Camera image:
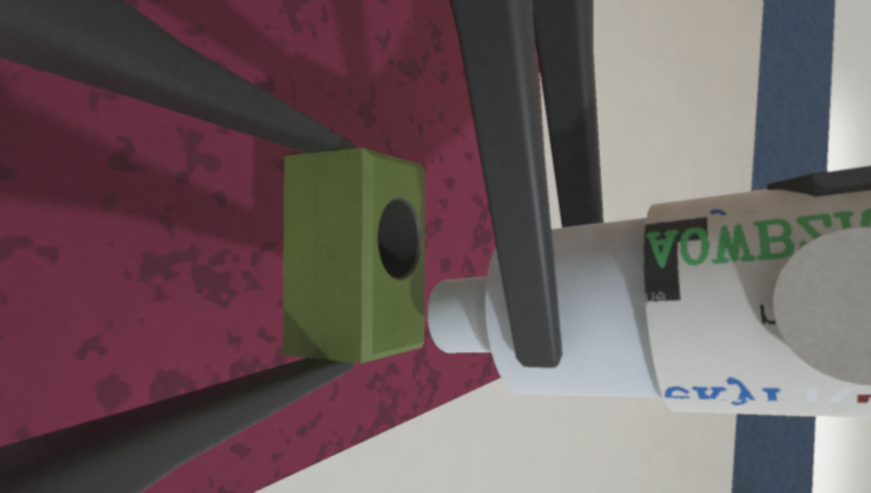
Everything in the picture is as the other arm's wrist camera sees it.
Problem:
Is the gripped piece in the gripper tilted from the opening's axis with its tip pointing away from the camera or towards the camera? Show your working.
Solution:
If it were straight, the gripped piece would be seen about 63° from end-on
It's seen about 61° from end-on
Its rear end leans 63 - 61 = 2° towards the camera, so its tip points away from the camera
Answer: Away
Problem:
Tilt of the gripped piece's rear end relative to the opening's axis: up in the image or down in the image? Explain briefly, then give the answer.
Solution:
Tip at [445, 316]
50 mm back along its center line: [654, 305]
If it were straight, that would be at [656, 327]
The difference has a component of 22.5 px up in the image
At about 4.82 px/mm, that's 22.5 / 4.82 = 4.7 mm
Its rear end leans asin(4.7 / 50) = 5° that way, so its tip points down in the image
Answer: Up
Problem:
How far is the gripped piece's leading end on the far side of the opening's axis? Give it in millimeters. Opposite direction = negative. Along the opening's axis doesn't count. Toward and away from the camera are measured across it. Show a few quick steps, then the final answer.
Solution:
Tip at [445, 316], opening at [400, 239]
Gap along the axis ≈ 9.5 mm
Pushed straight in, it lands at [412, 314]
Its miss has a component of 13.6 px away from the camera
Scale that way ≈ 2.05 px/mm
Offset = 13.6 / 2.05 = 6.6 mm
Answer: 6.6
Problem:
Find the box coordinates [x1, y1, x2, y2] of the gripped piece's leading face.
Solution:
[427, 282, 461, 350]
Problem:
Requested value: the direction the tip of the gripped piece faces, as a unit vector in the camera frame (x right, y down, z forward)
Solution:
[-0.86, 0.10, 0.50]
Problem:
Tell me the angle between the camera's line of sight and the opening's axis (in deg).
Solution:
58 degrees
